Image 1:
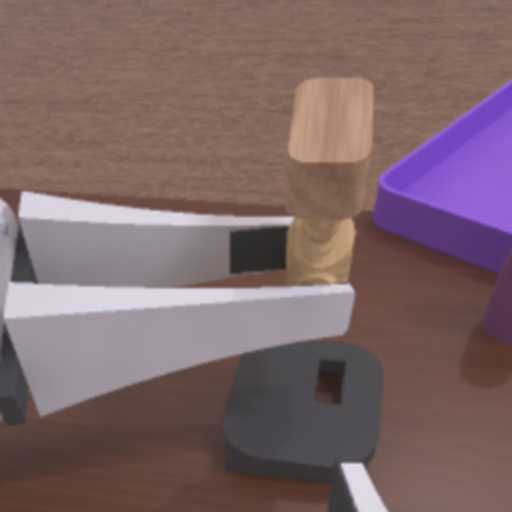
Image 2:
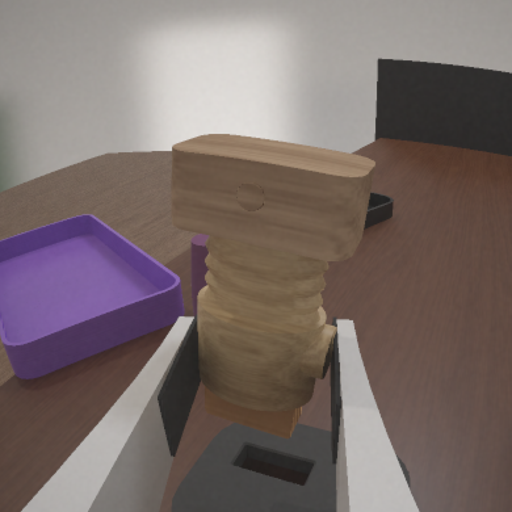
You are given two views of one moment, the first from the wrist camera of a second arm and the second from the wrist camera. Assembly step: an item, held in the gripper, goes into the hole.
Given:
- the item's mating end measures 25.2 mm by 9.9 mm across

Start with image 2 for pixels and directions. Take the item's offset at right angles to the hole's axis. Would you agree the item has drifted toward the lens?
Yes

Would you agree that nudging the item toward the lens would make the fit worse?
Yes

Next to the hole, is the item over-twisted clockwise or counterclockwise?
counterclockwise

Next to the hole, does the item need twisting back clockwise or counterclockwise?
clockwise

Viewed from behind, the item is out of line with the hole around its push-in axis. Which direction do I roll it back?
Clockwise

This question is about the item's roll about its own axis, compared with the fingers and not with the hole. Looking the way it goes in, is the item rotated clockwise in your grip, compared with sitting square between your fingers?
Yes

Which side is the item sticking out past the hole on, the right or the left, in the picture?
left

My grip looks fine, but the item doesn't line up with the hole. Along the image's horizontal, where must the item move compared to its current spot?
To the right of it.

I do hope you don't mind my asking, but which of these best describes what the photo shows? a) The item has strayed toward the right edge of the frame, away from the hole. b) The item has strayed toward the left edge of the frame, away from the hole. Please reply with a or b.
b

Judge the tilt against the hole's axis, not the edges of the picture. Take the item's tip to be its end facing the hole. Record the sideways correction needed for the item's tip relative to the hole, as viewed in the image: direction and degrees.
Right, 6°

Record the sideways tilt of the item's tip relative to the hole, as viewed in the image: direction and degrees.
Left, 6°

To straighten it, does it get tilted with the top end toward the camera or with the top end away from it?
Top away

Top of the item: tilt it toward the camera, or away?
Away

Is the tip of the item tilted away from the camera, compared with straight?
Yes
